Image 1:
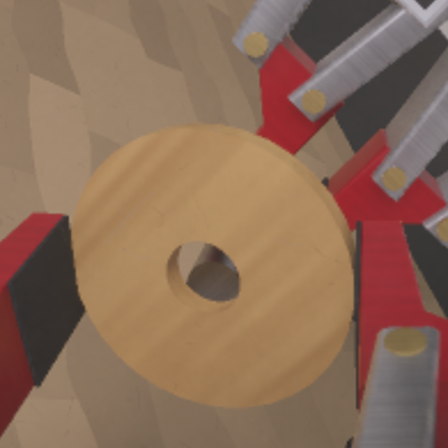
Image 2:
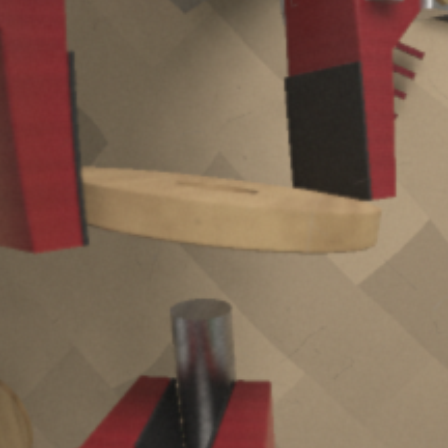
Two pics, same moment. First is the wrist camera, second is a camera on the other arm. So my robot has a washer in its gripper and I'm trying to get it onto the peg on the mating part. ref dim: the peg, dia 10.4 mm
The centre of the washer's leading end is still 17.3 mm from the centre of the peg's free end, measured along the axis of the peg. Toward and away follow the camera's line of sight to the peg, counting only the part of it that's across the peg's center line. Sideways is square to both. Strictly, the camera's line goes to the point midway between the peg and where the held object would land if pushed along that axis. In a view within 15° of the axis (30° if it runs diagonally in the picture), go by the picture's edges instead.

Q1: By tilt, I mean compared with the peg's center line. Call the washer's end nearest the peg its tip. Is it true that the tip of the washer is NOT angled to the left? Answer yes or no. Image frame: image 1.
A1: yes

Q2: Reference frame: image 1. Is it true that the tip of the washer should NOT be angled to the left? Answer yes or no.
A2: no

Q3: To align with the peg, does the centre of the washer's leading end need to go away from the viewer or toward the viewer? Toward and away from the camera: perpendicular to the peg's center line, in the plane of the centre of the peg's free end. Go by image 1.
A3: away
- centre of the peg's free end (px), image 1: (213, 287)
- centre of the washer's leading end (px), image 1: (213, 267)
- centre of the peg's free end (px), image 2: (200, 308)
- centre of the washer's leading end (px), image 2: (213, 221)
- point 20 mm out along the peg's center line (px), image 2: (193, 189)
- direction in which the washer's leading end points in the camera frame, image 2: [-0.13, 0.99, 0.07]
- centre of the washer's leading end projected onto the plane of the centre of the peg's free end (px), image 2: (220, 334)
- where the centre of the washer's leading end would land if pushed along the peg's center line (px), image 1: (230, 230)

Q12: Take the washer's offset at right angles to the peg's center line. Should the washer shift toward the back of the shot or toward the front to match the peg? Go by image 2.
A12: Toward the back

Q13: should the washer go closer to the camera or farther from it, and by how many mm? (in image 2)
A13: farther from the camera, 11.7 mm

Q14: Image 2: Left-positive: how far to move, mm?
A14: 2.8 mm

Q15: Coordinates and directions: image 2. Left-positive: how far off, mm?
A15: -2.8 mm
